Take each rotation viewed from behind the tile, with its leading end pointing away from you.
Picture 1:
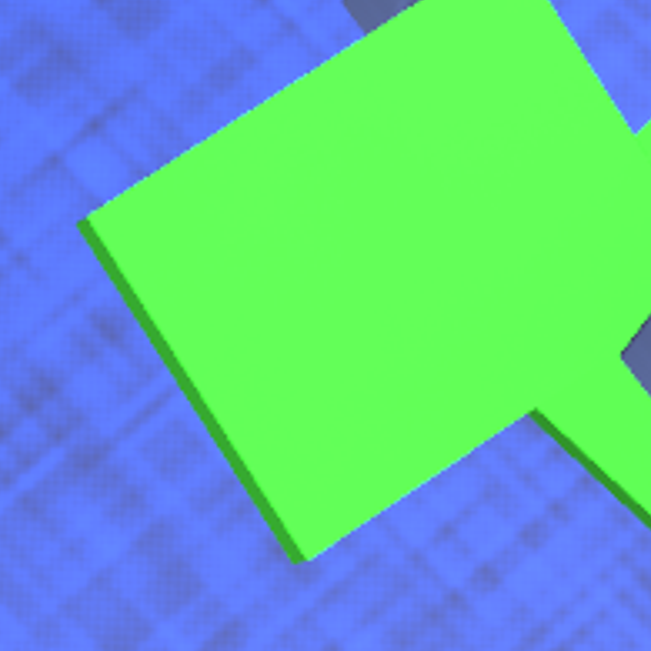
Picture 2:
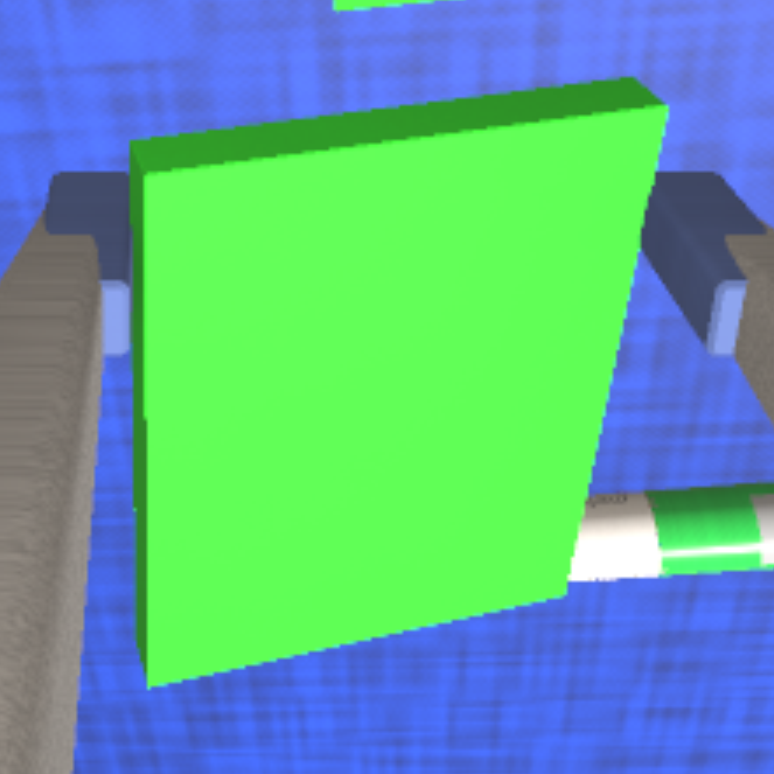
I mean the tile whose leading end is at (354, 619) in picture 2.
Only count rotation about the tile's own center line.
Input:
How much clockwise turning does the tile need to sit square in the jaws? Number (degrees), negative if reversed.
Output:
+14.2
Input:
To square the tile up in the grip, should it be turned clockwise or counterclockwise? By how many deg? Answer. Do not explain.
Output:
14.2° clockwise
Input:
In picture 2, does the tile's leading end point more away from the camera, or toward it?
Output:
away
